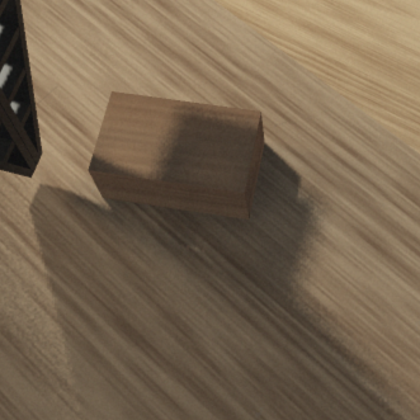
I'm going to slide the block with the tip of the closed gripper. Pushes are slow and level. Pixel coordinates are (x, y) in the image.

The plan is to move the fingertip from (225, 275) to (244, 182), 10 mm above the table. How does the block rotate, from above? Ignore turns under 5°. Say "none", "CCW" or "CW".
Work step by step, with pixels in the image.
In the image, it goes mostly up.
The center of mass is at (180, 155).
The push's line passes right of the center of mass.
Pushing up, right of the center of mass, turns it counterclockwise.
Answer: CCW
